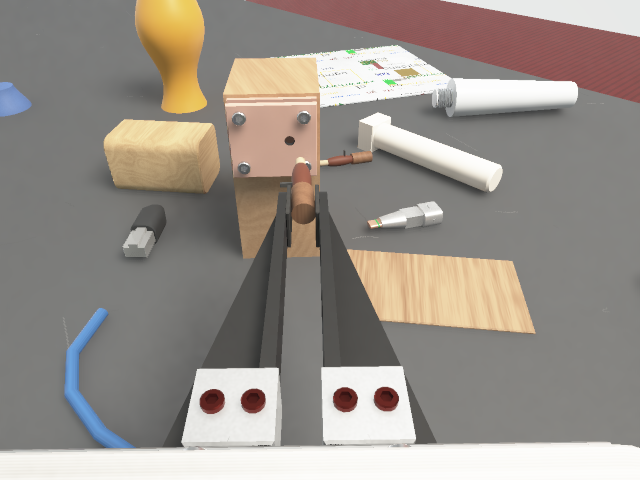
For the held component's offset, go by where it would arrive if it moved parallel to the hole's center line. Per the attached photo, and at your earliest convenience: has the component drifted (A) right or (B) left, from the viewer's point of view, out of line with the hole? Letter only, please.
A
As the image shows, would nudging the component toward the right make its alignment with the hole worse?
Yes
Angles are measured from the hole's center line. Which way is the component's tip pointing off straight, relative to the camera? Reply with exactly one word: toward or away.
away
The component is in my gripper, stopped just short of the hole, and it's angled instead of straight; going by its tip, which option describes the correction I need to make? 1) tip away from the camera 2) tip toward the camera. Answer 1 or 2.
2
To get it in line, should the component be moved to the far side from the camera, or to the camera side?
To the far side from the camera, 4.4 mm.
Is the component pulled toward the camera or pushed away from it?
pulled
